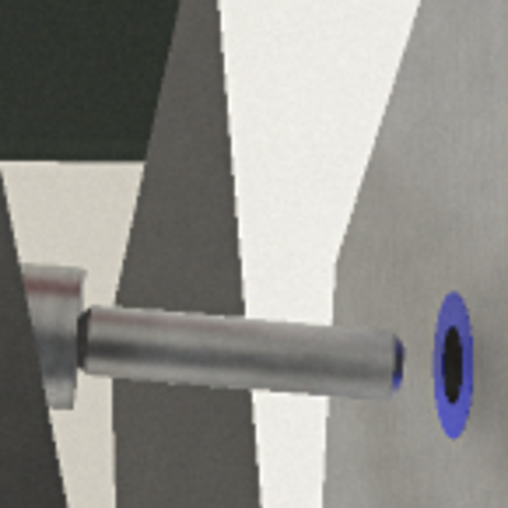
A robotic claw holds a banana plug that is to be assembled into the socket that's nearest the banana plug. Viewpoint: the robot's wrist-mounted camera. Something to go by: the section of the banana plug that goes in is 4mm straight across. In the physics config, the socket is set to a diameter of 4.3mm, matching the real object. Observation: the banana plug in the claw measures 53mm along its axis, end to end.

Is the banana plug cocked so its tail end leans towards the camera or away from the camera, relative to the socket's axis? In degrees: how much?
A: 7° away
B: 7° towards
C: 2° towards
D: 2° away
A
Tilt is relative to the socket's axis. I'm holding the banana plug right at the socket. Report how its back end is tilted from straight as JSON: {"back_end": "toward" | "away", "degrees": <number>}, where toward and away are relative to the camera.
{"back_end": "away", "degrees": 7}
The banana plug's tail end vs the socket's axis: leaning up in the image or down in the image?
up
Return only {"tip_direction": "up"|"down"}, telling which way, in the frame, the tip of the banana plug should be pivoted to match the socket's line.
{"tip_direction": "up"}
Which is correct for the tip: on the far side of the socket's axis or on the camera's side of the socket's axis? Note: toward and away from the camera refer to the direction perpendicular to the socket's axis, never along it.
far side
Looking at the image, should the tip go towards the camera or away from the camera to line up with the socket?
towards
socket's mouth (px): (453, 365)
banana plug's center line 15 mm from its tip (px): (131, 343)
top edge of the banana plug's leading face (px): (402, 342)
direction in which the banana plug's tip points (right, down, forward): [0.99, 0.08, -0.10]
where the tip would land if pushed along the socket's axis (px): (441, 367)
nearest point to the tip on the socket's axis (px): (411, 364)
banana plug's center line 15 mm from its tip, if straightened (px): (132, 363)
